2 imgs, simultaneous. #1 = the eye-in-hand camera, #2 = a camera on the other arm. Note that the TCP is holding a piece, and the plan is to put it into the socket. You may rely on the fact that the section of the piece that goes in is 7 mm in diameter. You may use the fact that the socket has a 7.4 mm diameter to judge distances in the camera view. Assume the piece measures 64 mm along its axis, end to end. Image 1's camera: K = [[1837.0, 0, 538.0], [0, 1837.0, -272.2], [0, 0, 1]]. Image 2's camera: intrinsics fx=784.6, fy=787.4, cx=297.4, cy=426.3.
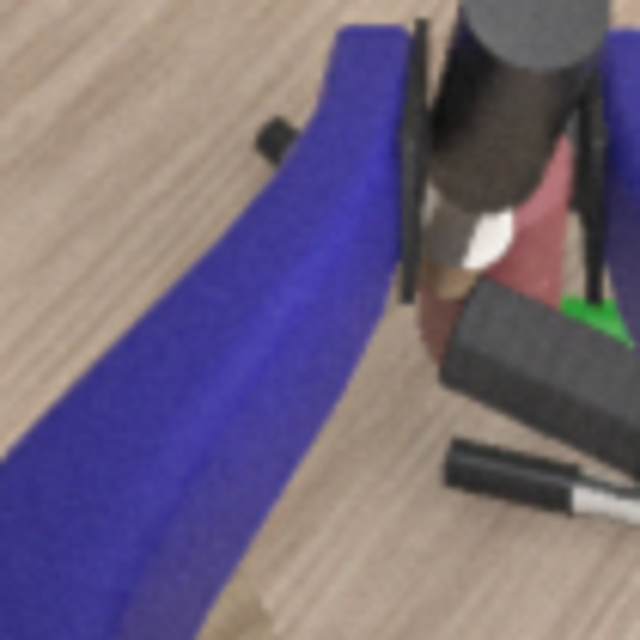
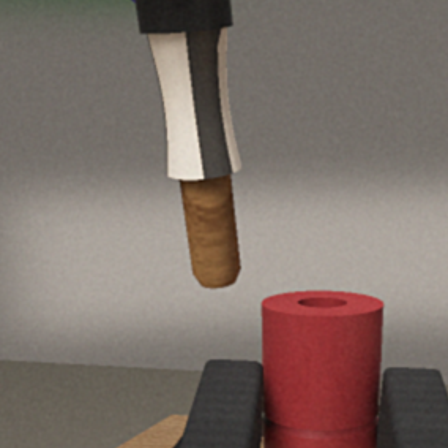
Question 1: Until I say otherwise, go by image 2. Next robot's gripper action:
Swing the piece's tail end 4° right and 10° away from the camera, pivoting on its tip. Shift the piece 1.52 cm right and 0.07 cm away from the camera. Then slide it straight in.
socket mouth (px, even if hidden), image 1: [489, 159]
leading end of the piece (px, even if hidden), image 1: [444, 269]
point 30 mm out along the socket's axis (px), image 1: [489, 9]
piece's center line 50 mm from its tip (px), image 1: [512, 74]
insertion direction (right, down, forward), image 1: [-0.02, 0.67, 0.74]
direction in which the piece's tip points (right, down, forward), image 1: [-0.15, 0.56, 0.81]
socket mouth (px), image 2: [322, 302]
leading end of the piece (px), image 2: [218, 282]
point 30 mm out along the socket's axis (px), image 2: [325, 79]
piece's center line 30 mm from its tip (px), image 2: [189, 53]
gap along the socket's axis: 0.32 cm
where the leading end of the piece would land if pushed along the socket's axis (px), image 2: [218, 303]
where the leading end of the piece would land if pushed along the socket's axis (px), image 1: [444, 283]
